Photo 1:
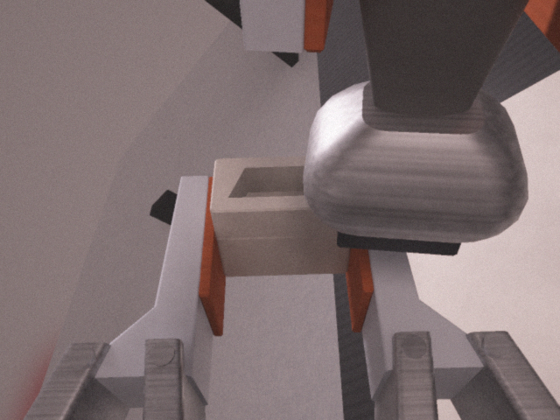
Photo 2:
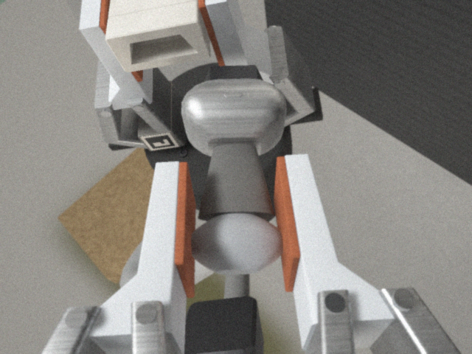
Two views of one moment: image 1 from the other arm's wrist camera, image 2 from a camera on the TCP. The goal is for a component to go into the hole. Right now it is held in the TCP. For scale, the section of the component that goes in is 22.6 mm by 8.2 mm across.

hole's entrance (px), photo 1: [282, 181]
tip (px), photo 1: [395, 235]
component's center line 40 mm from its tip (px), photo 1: [430, 55]
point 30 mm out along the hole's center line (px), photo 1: [278, 61]
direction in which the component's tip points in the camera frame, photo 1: [0.06, 0.65, 0.76]
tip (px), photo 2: [233, 73]
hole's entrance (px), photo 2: [159, 49]
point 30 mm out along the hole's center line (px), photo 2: [156, 123]
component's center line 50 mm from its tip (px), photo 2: [235, 199]
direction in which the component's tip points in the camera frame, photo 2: [-0.02, -0.89, 0.45]
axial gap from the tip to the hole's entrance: 0.5 mm
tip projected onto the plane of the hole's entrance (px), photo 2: [233, 71]
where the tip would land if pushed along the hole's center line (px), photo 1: [394, 237]
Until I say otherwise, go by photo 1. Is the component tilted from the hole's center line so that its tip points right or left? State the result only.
right
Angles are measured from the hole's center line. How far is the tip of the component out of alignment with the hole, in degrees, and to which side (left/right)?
2 degrees, right
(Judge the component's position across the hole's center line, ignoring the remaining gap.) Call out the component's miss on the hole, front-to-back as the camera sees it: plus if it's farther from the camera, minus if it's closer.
-12.9 mm
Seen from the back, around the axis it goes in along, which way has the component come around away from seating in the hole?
Clockwise
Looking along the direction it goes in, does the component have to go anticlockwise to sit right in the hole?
Yes
